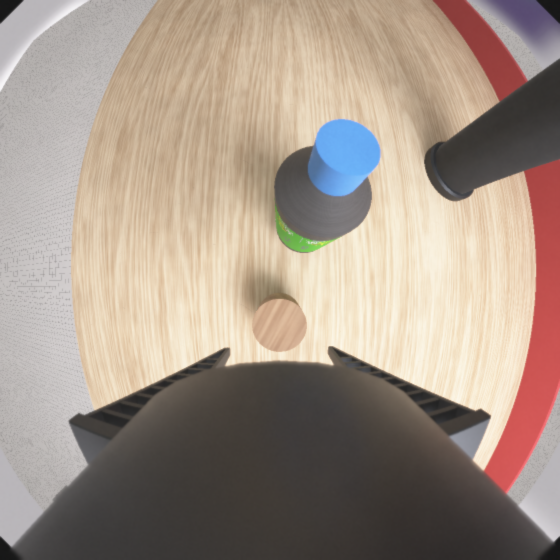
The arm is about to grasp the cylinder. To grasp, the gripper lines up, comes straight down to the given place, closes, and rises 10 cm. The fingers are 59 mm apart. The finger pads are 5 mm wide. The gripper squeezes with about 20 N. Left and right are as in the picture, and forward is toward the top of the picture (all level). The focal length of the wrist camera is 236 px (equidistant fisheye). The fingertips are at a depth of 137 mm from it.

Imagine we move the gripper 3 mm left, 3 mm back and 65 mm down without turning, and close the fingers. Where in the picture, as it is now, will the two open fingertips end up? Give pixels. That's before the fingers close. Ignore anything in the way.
(241, 329) and (309, 329)

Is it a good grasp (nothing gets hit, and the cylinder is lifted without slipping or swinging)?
No.
